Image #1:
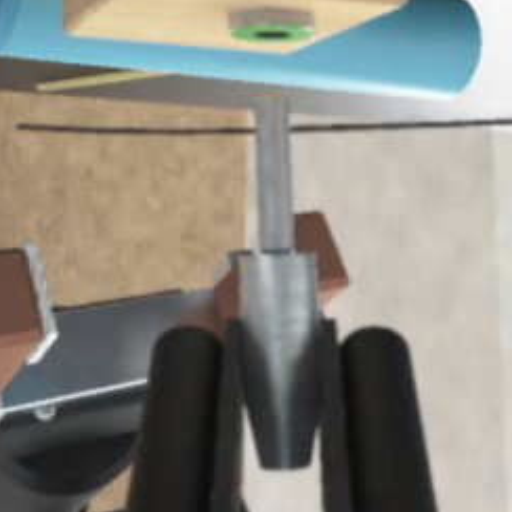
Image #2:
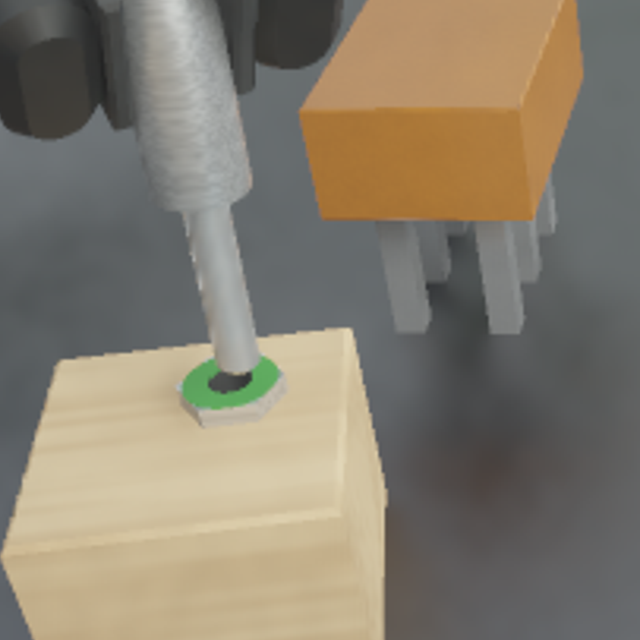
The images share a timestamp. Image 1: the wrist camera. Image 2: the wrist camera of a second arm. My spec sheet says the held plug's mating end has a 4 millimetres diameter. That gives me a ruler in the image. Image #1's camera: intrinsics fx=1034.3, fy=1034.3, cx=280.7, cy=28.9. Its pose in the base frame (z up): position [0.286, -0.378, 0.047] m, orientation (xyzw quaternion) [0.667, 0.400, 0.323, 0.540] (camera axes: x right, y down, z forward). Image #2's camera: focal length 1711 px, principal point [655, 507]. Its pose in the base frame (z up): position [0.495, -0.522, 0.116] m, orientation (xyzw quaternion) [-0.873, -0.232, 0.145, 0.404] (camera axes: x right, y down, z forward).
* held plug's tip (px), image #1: [270, 95]
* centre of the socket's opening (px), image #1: [272, 34]
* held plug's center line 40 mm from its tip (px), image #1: [285, 463]
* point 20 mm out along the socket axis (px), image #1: [272, 219]
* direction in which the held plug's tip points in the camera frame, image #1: [-0.04, -0.98, 0.21]
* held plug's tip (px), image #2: [239, 366]
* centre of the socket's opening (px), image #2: [230, 380]
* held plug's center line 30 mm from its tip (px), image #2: [172, 53]
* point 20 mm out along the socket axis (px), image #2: [180, 196]
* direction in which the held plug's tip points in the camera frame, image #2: [0.03, 0.79, 0.61]
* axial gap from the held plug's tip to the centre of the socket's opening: 6 mm
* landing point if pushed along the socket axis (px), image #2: [253, 416]
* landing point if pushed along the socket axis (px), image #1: [270, 46]

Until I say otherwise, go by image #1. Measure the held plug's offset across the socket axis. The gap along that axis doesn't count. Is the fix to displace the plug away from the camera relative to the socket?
No

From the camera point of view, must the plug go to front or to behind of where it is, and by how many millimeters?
To front, 7 mm

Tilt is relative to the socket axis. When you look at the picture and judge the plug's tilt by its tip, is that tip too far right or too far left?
The tip is too far left.

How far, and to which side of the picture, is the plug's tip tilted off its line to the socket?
2.4° to the left

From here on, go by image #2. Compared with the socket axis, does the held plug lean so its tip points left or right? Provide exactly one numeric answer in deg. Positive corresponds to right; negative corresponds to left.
-2.3

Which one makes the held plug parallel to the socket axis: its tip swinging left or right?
right

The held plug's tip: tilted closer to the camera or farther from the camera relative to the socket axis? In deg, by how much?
closer, 0.7 deg
